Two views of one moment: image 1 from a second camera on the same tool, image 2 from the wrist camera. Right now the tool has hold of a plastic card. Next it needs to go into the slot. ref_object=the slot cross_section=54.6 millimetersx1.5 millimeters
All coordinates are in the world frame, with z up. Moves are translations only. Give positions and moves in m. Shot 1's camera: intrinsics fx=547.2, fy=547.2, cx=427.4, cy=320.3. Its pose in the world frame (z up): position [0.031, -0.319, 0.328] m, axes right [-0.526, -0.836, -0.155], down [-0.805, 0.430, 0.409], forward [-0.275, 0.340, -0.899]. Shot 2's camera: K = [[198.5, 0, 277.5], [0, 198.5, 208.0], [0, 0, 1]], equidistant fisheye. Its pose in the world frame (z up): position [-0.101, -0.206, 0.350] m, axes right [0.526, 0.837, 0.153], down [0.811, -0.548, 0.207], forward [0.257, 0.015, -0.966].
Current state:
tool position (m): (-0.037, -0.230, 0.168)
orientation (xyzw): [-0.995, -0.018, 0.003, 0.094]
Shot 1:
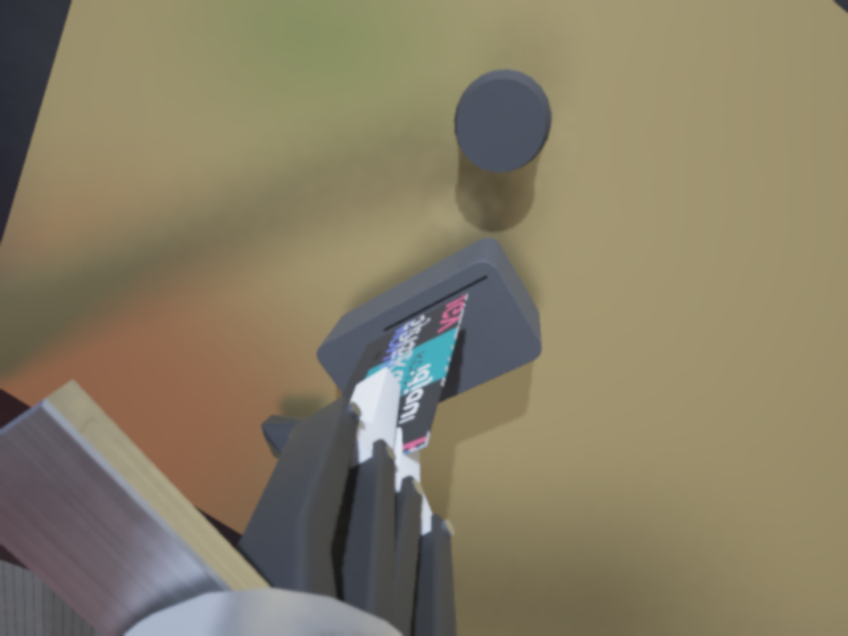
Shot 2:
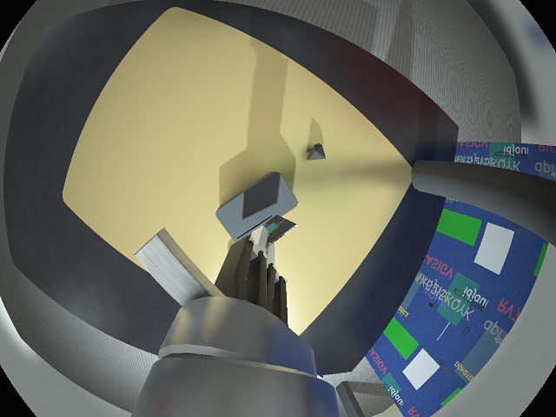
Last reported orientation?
[-0.995, -0.018, 0.003, 0.094]

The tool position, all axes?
(-0.037, -0.230, 0.168)
